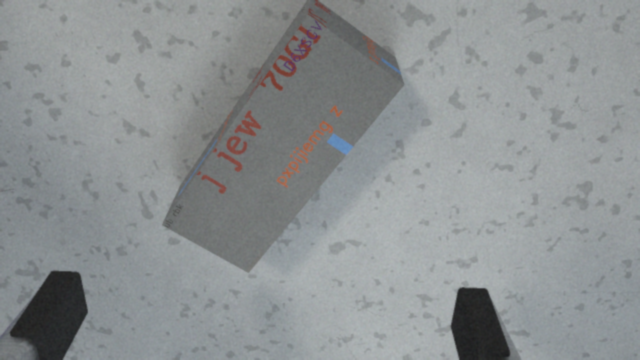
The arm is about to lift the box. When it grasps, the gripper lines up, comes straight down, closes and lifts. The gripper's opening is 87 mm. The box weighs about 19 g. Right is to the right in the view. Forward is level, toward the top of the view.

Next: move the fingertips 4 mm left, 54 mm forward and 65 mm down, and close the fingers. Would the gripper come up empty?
Yes.

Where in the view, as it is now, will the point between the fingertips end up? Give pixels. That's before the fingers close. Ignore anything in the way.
(267, 6)
